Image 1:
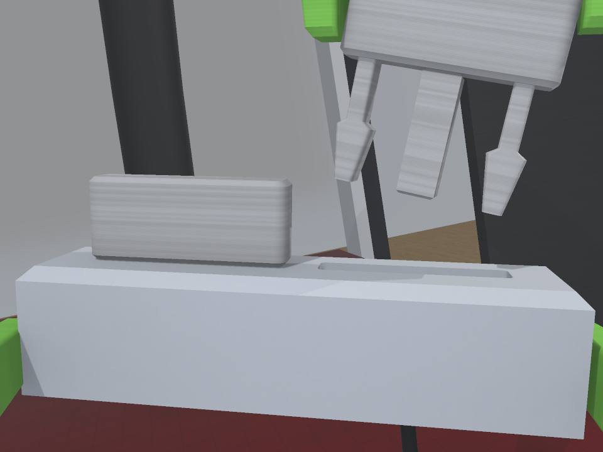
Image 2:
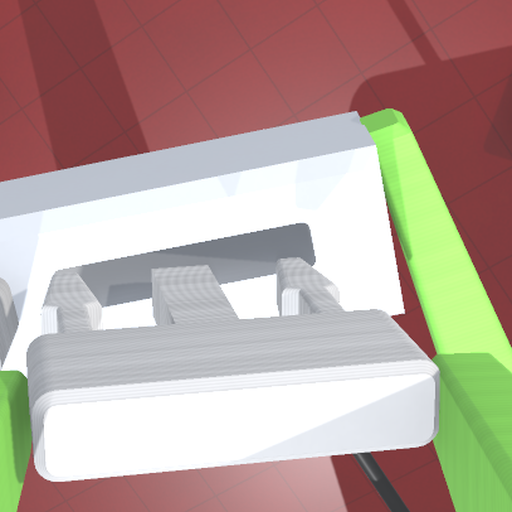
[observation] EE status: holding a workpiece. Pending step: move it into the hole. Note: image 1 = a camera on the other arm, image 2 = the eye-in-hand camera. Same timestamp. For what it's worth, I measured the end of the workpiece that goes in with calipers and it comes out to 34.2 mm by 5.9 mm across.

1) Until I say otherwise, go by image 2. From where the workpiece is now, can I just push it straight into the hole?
Not yet. Swing the workpiece's back end 10° left, pivoting on its leading end. Turn it 11° counterclockwise, as seen from its back end. Shift the workpiece 2.1 mm away from the camera. Then slide it straight in.
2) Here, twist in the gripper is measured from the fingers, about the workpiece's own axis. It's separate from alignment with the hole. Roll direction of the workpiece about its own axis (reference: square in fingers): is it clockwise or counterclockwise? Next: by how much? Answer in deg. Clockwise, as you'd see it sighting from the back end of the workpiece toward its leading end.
Clockwise, 2°
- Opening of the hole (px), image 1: [412, 269]
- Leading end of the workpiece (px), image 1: [416, 195]
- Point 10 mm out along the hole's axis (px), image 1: [415, 216]
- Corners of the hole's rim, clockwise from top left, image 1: [321, 262], [507, 270], [514, 278], [317, 269]
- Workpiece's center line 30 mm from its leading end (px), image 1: [454, 28]
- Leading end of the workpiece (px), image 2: [179, 288]
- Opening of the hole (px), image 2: [184, 268]
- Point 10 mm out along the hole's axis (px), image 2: [182, 295]
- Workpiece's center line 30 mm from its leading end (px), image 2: [227, 387]
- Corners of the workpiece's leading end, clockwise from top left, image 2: [50, 274], [303, 257], [302, 302], [52, 321]
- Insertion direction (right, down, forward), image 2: [0.00, -0.27, 0.96]
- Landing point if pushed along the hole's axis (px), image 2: [181, 253]
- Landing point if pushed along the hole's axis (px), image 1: [413, 267]
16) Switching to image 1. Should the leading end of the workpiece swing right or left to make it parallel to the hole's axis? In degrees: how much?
Right, 10°
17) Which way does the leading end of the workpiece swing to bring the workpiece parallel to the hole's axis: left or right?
Right
